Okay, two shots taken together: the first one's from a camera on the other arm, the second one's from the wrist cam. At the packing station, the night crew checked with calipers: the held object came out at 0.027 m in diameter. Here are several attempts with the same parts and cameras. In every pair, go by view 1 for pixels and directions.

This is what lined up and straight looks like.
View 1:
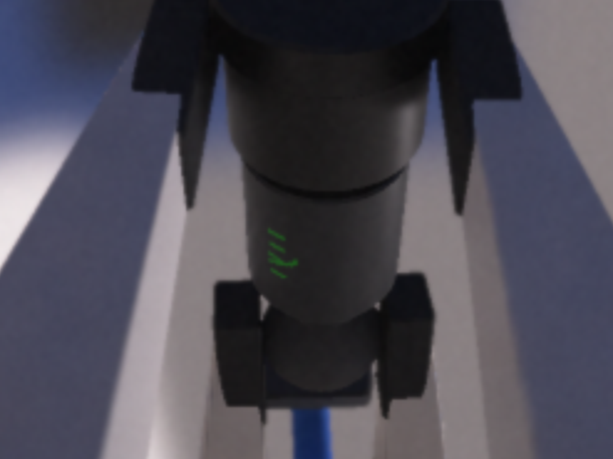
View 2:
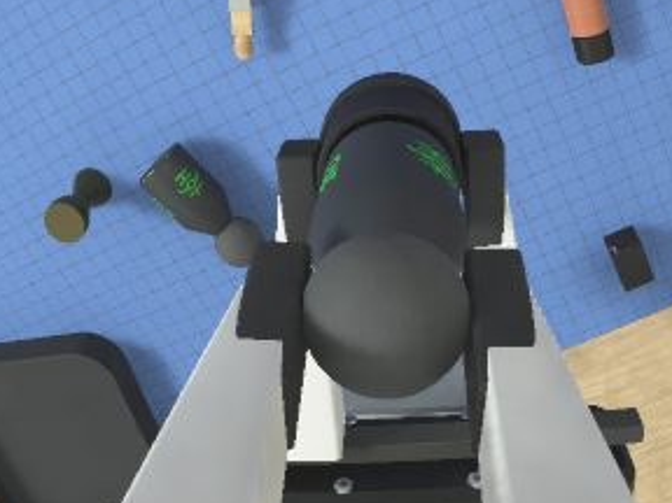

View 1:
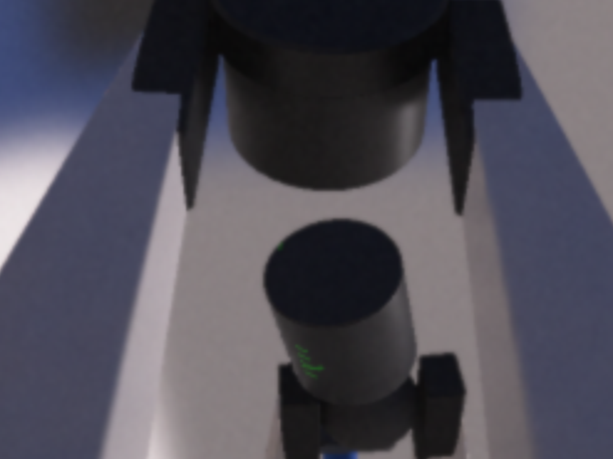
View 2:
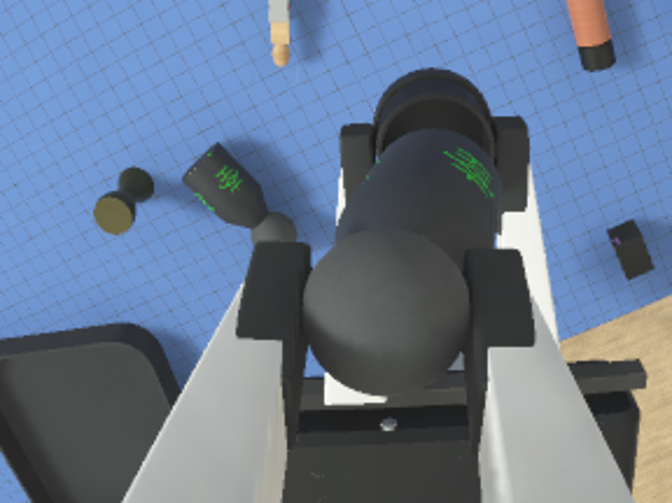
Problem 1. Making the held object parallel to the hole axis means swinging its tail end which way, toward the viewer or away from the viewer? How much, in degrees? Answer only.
Toward, 1°
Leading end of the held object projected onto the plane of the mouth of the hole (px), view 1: (337, 106)
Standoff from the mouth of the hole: 42 mm

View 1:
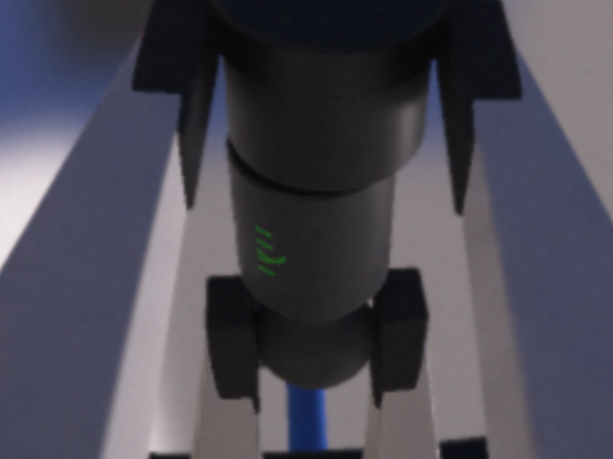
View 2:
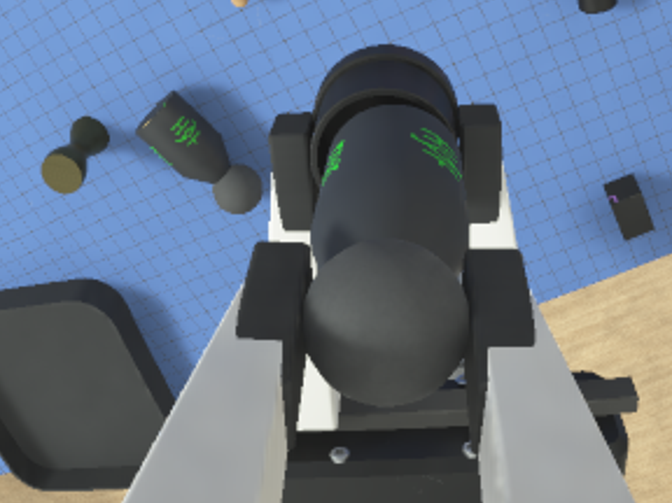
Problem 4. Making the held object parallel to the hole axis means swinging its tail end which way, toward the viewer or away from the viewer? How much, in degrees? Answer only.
0°
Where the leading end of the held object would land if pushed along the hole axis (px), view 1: (312, 124)
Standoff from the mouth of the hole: 2 mm
